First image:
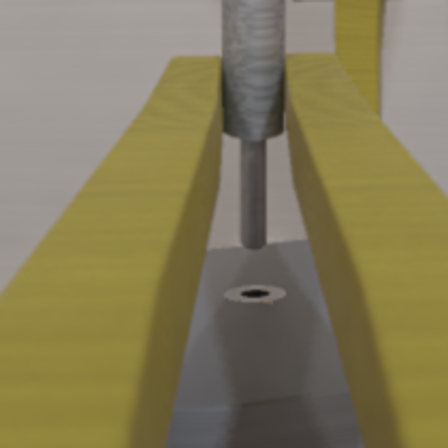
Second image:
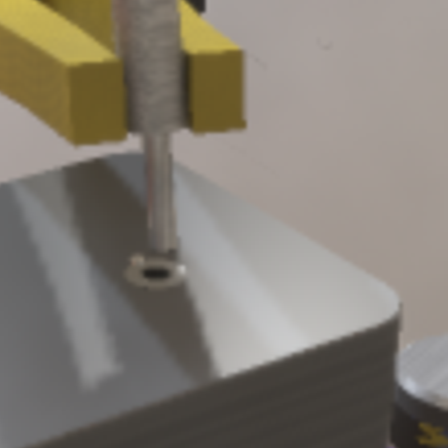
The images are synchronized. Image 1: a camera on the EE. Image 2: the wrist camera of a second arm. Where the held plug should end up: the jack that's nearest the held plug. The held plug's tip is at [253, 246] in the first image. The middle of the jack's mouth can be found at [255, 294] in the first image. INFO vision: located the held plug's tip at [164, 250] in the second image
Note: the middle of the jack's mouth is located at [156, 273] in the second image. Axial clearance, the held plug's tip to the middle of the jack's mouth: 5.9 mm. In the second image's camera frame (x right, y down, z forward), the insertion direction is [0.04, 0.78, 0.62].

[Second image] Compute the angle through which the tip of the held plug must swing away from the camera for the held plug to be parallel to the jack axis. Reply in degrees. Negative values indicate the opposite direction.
+10

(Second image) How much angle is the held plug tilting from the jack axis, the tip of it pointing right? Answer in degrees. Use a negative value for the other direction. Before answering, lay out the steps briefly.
Tip at [164, 250]
30 mm back along its center line: [148, 42]
If it were straight, that would be at [165, 51]
The difference has a component of 17.1 px left
At about 7.37 px/mm, that's 17.1 / 7.37 = 2.3 mm
Its top leans asin(2.3 / 30) = 4° that way, so its tip points right
=> +4

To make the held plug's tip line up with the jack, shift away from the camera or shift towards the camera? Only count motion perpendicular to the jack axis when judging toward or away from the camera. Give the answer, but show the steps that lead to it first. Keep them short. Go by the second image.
The second image: tip at [164, 250], jack at [156, 273]
The first image: tip at [253, 246], jack at [255, 294]
Let g be the gap along the axis, d the offset away from the second image's camera, and s the offset to the right in the second image
s ≈ 1.2 mm
In the second image it looks 3.3 mm out along the axis: 0.89 g + 0.45 d = 3.3
In the first image it looks 6.8 mm out along the axis: 0.97 g - 0.25 d + 0.07 s = 6.8
Solving: g = 5.8 mm, d = -4.2 mm
=> away
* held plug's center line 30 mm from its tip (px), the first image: [253, 50]
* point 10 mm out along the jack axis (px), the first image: [253, 224]
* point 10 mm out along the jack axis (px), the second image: [156, 211]
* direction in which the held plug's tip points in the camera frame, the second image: [0.10, 0.88, 0.47]
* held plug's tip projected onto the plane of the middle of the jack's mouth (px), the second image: [164, 287]
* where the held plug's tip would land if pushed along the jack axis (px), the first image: [254, 286]
